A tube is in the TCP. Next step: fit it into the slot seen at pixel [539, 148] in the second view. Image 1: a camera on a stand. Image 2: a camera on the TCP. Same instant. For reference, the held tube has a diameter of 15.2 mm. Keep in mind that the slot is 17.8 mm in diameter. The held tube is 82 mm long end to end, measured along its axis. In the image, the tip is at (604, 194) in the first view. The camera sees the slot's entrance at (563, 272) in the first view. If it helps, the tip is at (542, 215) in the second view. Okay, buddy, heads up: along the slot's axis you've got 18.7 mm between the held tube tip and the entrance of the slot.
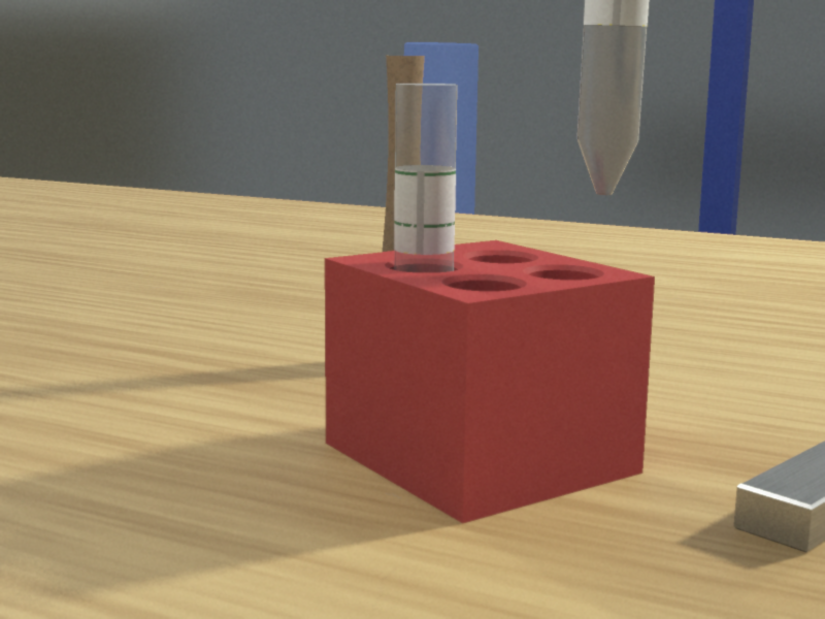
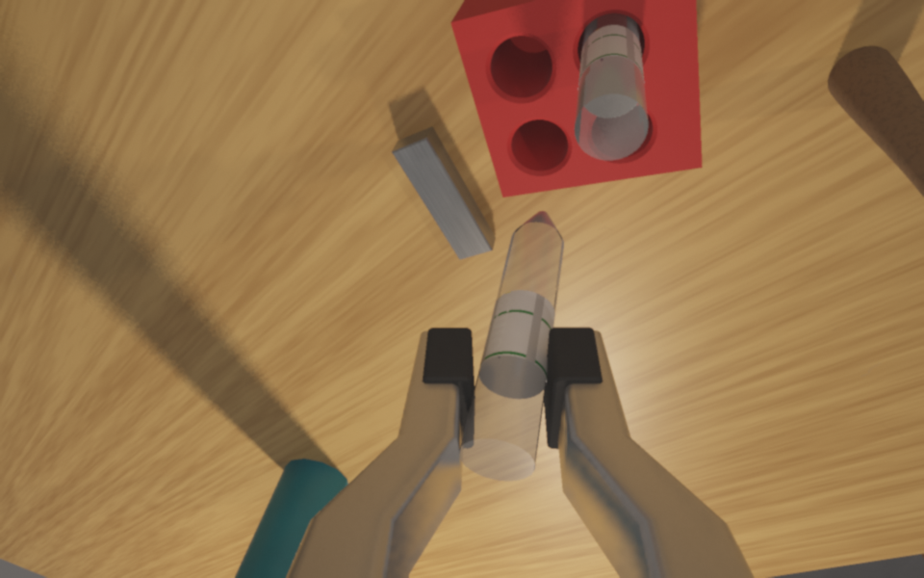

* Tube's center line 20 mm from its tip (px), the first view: (609, 113)
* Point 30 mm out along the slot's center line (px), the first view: (568, 151)
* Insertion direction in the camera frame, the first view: [-0.01, 0.98, 0.22]
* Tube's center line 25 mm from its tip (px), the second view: (532, 270)
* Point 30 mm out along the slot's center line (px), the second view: (529, 202)
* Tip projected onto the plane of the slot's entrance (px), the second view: (547, 182)
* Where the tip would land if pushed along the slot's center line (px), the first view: (600, 267)

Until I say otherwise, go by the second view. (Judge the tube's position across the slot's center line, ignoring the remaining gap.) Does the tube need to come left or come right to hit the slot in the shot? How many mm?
Left, 4.4 mm

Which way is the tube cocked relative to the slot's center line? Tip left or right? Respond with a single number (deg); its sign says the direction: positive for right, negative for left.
1

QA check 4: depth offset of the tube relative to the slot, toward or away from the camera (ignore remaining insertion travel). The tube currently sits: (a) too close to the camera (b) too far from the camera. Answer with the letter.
b

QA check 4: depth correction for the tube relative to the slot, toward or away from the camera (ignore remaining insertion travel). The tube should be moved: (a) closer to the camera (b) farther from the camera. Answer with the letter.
a
